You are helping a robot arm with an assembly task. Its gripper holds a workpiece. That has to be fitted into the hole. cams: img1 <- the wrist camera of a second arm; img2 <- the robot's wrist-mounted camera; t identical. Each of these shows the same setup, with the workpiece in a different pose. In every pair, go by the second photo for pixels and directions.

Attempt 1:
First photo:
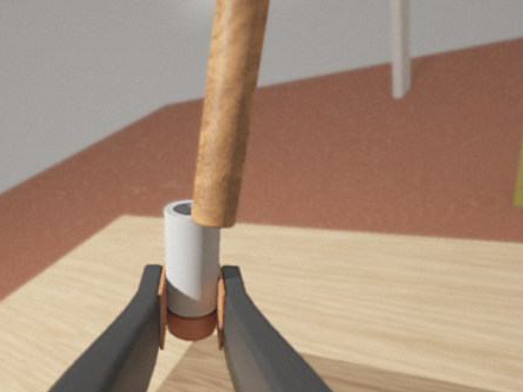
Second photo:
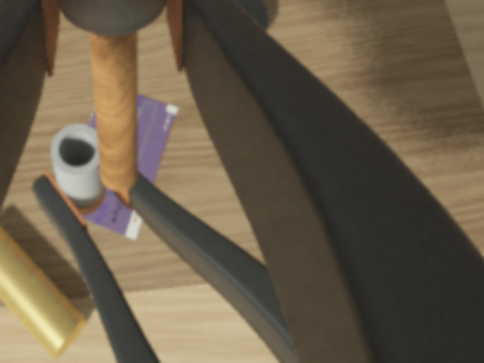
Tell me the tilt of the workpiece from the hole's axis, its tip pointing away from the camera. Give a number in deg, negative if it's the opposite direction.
-11

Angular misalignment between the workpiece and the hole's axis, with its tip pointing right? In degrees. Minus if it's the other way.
0

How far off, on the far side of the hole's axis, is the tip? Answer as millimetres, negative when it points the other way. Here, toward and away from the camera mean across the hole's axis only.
-8.1

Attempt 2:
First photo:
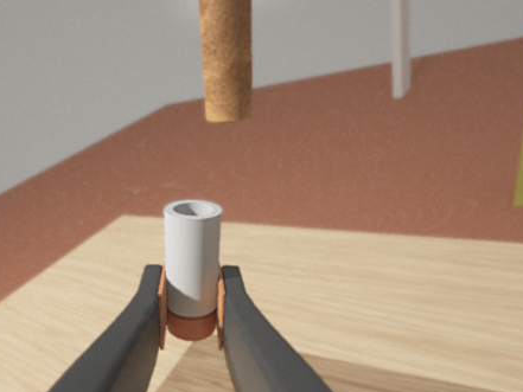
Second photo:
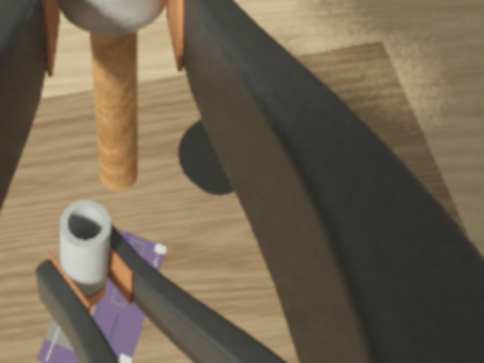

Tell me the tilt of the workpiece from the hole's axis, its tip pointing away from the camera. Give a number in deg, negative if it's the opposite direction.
4

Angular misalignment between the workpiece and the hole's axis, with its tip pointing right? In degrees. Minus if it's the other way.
4

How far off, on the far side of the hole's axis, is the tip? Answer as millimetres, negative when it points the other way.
1.5

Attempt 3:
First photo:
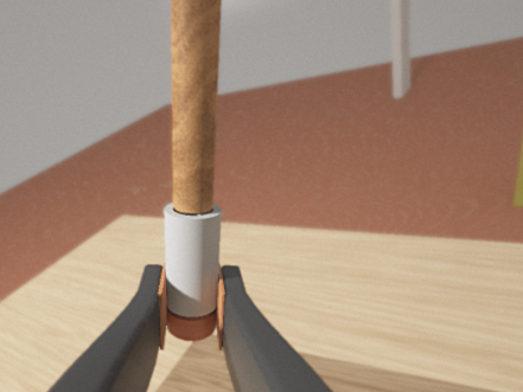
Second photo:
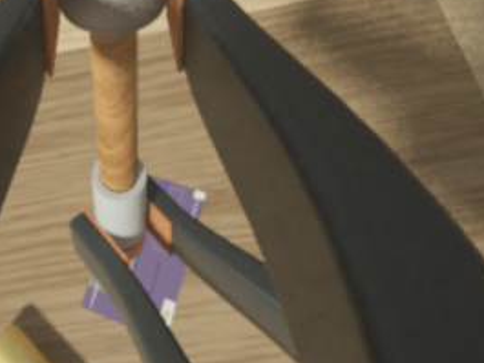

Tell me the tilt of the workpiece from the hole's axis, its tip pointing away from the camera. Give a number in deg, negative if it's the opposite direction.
0

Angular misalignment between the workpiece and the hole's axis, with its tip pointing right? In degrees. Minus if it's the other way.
0

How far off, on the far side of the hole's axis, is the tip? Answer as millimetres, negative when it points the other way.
0.0

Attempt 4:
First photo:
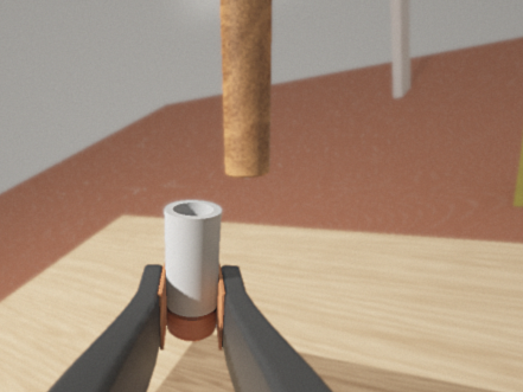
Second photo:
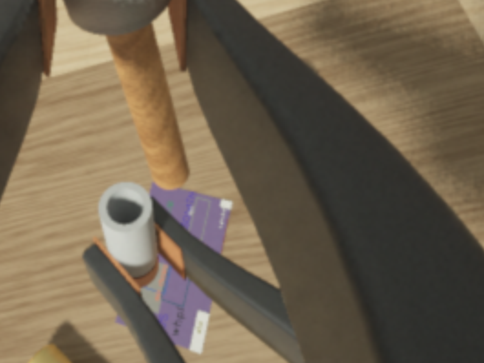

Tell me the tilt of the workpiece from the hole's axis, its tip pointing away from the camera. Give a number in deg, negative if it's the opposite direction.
-1

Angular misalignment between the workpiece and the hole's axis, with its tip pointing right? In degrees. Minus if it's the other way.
6

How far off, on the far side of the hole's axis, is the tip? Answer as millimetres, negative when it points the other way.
1.9
